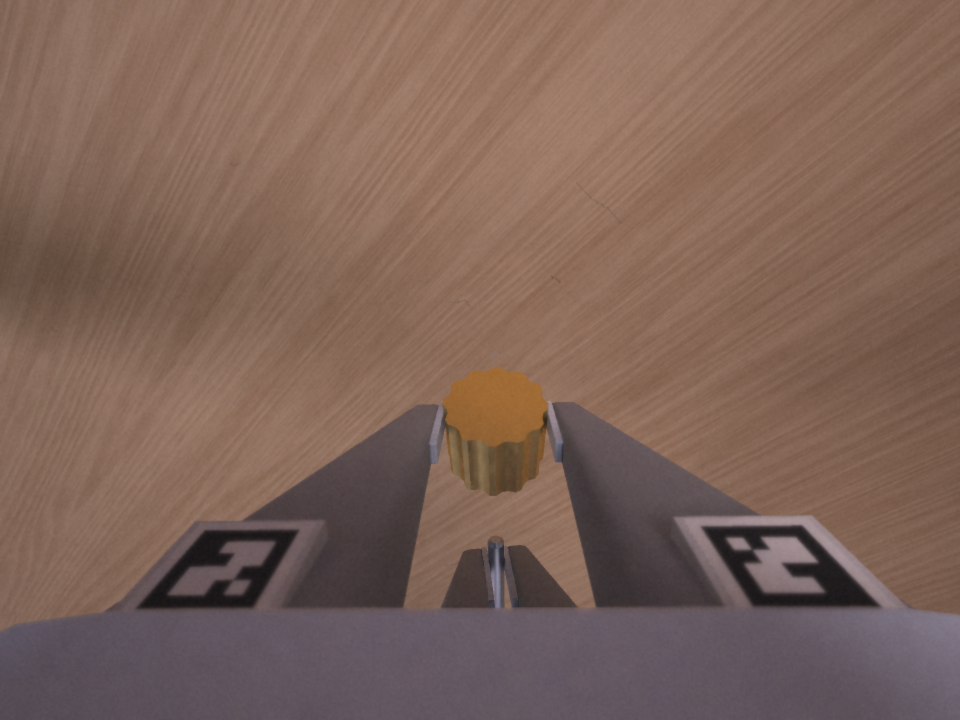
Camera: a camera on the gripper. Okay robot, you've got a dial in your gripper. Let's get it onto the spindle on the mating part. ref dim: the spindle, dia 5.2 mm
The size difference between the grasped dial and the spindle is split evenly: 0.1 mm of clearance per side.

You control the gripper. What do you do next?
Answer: Tilt the dial's rear end 15° further from the camera, pivoting on its leading end. Move the dial 1 mm nearer to the camera. Then slide it straight on.
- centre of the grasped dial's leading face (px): (495, 454)
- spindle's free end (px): (495, 539)
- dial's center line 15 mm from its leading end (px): (495, 419)
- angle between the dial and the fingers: 67°
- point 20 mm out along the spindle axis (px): (494, 491)
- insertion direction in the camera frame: [0.03, 0.89, 0.46]
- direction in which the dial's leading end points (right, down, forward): [0.03, 0.74, 0.67]
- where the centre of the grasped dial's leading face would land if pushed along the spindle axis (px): (497, 536)
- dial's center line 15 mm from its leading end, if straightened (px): (494, 409)
